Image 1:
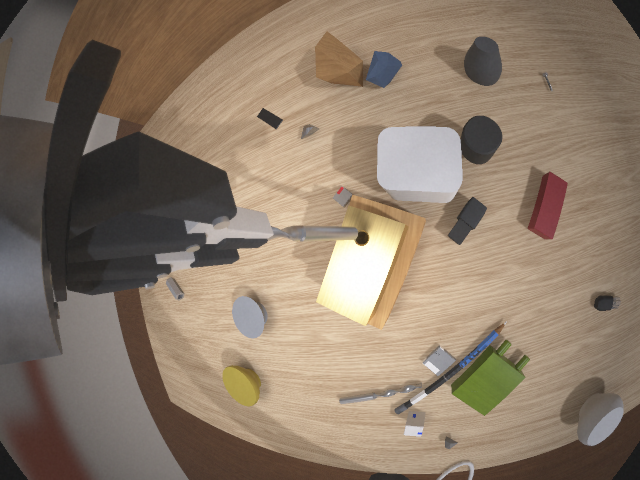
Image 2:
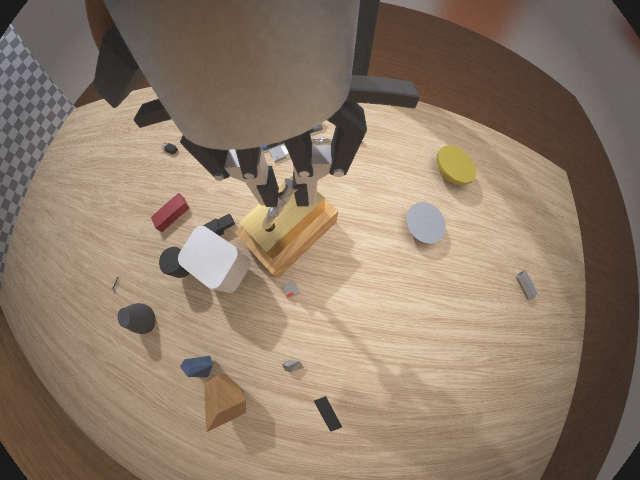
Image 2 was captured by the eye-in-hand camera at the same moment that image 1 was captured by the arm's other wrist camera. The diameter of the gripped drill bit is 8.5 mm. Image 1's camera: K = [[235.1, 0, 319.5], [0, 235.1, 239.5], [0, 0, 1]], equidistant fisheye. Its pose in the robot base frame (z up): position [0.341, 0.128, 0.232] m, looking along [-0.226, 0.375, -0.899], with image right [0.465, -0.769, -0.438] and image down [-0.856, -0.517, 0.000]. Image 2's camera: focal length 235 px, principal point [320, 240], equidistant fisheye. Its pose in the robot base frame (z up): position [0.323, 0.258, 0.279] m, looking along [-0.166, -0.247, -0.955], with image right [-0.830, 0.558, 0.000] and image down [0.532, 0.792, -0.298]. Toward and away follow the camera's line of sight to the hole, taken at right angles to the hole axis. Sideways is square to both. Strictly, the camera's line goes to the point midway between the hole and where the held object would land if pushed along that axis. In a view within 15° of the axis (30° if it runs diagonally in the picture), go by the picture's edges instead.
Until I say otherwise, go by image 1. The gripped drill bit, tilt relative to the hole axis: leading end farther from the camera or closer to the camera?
closer
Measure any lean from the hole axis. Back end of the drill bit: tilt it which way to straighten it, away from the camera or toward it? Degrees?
Toward the camera, 21°
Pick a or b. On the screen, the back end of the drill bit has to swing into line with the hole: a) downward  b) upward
b
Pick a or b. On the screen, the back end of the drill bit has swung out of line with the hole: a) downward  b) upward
a
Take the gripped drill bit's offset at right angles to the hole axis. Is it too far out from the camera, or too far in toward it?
Too far out from the camera, 1.6 mm.
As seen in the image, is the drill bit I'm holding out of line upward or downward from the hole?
upward
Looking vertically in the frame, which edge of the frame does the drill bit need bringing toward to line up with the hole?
The bottom edge
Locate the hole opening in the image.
[361, 238]
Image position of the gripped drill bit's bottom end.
[353, 233]
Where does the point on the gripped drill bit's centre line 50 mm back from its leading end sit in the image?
[289, 233]
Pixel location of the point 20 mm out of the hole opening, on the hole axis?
[352, 237]
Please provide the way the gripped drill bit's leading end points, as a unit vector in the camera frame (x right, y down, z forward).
[0.74, -0.02, 0.68]
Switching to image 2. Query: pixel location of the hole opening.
[269, 226]
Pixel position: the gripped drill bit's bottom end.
[266, 224]
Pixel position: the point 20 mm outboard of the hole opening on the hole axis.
[264, 218]
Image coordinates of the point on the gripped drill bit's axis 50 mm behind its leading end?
[275, 209]
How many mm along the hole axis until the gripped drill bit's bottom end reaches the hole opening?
13.2 mm
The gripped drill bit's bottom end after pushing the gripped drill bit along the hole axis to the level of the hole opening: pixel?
[269, 229]
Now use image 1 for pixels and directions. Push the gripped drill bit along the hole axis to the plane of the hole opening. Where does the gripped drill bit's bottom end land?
[359, 233]
